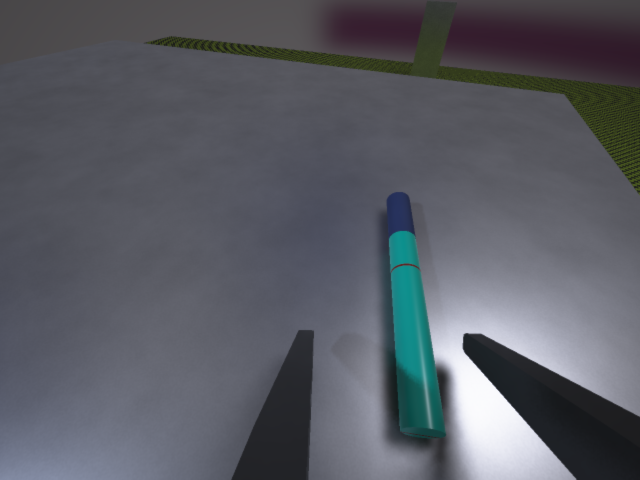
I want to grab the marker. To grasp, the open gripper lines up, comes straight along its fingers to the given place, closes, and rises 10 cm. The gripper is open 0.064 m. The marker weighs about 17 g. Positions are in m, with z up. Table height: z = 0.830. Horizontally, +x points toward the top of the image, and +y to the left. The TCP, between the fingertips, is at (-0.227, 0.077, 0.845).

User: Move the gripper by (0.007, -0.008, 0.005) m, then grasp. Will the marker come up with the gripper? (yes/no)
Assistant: no

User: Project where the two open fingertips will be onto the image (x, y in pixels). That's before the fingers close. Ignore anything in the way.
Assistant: (331, 317) and (479, 320)

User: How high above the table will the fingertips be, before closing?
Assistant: 0.021 m
